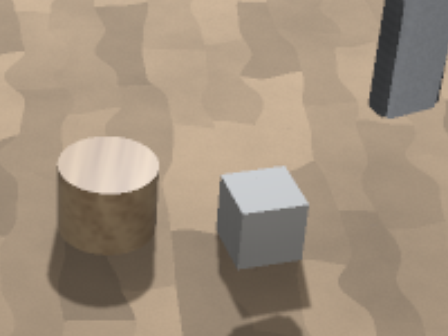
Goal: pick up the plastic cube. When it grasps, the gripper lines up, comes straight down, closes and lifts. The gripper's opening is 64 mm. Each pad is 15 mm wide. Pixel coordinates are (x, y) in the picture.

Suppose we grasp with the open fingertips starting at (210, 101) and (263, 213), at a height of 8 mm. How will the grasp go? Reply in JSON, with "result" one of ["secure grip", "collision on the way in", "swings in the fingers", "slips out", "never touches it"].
{"result": "collision on the way in"}
